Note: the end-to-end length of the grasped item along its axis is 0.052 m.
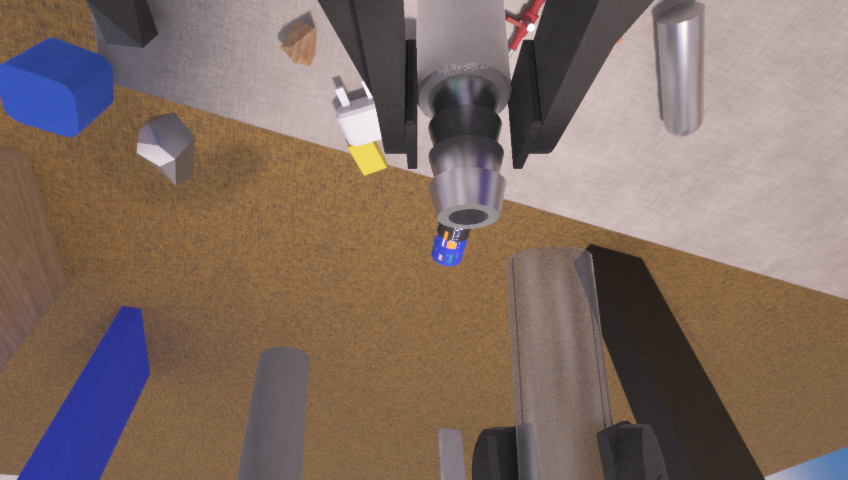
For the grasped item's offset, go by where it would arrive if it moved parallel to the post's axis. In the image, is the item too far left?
No

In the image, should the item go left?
Yes

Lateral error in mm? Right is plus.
15.3 mm

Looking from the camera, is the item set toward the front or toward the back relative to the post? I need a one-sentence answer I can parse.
It is set toward the back.

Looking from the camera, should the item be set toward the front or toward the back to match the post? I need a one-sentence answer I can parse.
It should be set toward the front.
